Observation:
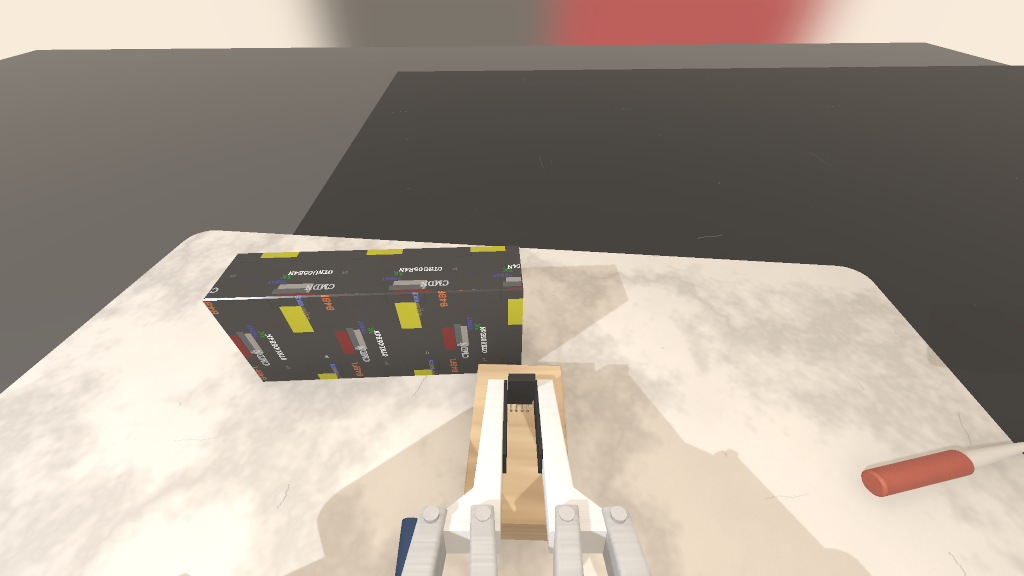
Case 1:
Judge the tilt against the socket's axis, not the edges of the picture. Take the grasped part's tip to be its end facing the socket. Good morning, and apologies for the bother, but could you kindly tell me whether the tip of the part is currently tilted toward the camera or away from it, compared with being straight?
Away
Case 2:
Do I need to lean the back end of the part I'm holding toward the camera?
No.
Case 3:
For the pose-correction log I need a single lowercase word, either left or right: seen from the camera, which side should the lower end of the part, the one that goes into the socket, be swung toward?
right
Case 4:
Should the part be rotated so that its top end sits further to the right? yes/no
no
